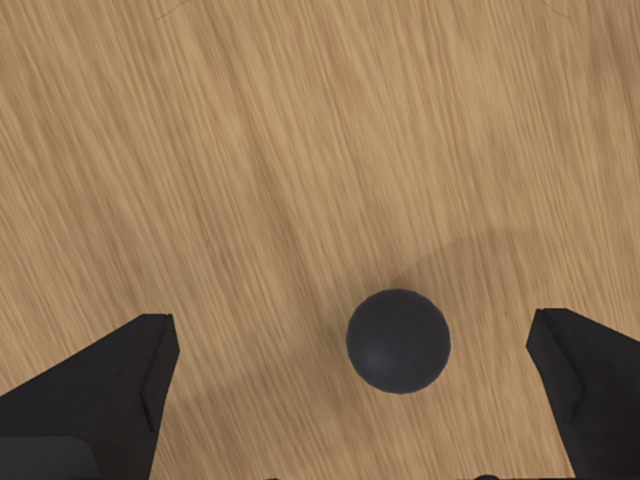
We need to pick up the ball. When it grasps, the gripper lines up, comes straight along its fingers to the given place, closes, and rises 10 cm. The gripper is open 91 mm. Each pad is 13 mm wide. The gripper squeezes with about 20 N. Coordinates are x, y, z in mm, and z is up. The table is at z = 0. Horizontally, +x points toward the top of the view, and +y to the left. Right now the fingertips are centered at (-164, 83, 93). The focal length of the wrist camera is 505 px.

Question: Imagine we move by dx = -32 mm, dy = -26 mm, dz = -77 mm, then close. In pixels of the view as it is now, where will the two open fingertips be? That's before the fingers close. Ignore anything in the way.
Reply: (290, 332) and (506, 329)

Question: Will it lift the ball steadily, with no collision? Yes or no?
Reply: Yes

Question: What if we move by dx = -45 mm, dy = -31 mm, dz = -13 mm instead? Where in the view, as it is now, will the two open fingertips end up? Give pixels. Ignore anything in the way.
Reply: (299, 454) and (600, 449)

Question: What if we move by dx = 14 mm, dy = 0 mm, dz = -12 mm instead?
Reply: (185, 268) and (516, 264)
